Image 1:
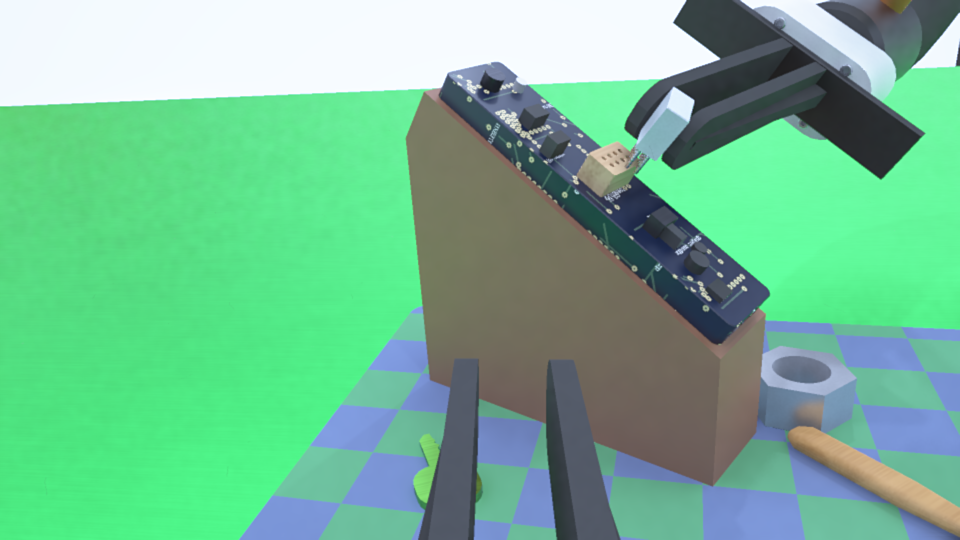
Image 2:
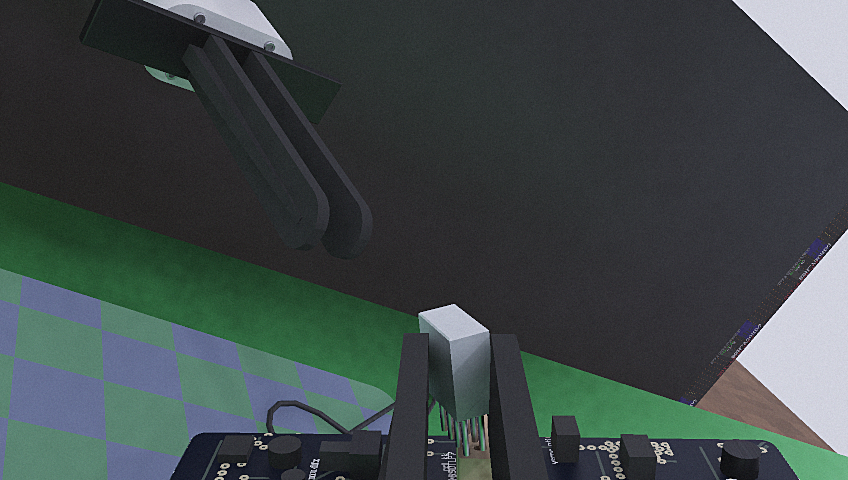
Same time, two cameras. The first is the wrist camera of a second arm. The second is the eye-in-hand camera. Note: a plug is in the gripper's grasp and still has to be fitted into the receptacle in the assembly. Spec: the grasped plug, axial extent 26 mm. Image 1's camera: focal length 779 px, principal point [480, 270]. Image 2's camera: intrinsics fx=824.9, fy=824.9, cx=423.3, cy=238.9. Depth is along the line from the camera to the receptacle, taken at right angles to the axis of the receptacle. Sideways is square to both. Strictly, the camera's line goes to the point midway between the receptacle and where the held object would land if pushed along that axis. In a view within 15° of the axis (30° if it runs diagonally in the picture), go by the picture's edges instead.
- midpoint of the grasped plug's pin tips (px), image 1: [633, 162]
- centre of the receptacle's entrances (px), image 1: [616, 157]
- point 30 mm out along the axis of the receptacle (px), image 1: [664, 82]
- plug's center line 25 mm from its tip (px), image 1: [679, 105]
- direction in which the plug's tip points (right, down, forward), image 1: [-0.44, 0.60, 0.67]
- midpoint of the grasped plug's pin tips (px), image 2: [463, 439]
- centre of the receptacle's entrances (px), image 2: [485, 433]
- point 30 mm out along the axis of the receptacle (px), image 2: [489, 296]
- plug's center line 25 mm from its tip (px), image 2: [452, 324]
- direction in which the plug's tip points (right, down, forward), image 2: [0.10, 0.95, 0.31]
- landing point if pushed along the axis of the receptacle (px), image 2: [463, 442]
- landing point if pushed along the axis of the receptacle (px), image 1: [632, 164]
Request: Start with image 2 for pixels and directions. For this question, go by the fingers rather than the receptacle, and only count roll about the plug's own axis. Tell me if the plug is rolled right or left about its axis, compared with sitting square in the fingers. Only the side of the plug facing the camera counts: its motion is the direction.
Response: right
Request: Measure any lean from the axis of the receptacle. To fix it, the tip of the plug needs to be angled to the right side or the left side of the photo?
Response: It needs to be angled to the left side.
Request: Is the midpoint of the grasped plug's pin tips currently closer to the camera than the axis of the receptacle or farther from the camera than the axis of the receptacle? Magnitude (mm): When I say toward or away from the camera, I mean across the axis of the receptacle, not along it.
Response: closer, 4 mm
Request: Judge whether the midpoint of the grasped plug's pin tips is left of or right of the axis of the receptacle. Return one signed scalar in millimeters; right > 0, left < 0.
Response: -4
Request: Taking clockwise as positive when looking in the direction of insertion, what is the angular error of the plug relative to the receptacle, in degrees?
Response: -24°
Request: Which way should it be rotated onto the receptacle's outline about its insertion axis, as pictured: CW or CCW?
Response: CW
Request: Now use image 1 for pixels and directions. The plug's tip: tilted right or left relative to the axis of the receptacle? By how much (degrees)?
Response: left, 6°
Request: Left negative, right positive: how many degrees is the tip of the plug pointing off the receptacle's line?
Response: -6°
